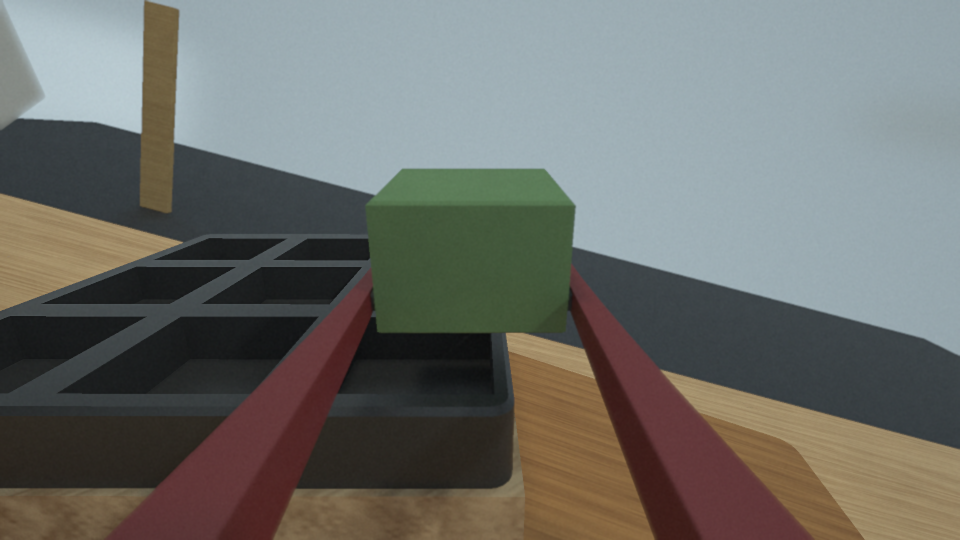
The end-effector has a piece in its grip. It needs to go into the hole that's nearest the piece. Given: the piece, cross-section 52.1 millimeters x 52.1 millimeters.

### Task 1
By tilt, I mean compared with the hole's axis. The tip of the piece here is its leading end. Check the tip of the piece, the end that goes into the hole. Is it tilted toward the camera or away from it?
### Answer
Away from it

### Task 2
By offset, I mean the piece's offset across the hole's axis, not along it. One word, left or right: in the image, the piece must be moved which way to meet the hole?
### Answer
left

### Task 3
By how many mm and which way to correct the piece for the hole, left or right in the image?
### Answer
21 mm left

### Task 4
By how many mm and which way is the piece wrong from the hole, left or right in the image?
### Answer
21 mm right
